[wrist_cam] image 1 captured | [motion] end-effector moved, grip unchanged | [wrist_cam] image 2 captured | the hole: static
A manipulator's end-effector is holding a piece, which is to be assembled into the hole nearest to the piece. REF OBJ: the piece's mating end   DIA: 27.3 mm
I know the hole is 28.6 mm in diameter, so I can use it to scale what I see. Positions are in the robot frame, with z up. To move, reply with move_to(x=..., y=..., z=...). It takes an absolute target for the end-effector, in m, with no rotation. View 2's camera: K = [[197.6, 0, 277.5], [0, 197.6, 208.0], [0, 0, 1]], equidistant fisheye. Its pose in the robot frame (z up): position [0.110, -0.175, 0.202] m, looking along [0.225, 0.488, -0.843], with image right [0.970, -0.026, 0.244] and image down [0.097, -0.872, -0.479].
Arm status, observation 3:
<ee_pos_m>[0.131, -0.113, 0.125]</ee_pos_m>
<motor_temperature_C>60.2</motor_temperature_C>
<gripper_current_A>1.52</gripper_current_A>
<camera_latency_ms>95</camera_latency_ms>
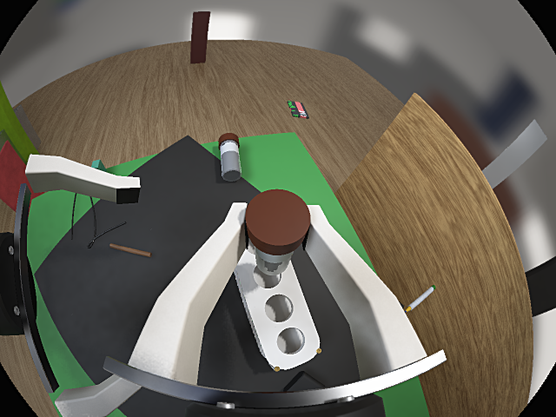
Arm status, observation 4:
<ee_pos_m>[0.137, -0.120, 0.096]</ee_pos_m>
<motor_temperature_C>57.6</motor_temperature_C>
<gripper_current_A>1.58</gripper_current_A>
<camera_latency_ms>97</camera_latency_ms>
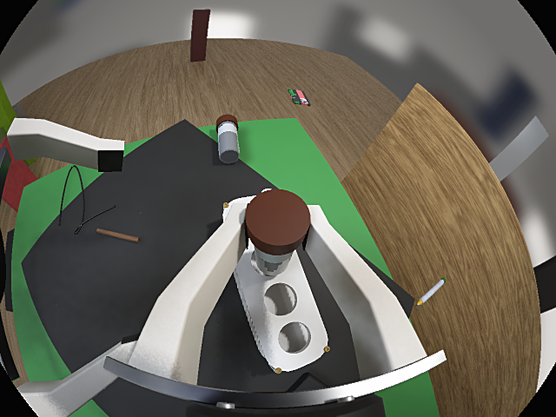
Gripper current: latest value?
1.58 A
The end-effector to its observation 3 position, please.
move_to(x=0.131, y=-0.113, z=0.125)
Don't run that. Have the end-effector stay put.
move_to(x=0.137, y=-0.120, z=0.096)
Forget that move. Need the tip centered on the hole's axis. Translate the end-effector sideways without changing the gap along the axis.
move_to(x=0.135, y=-0.118, z=0.096)
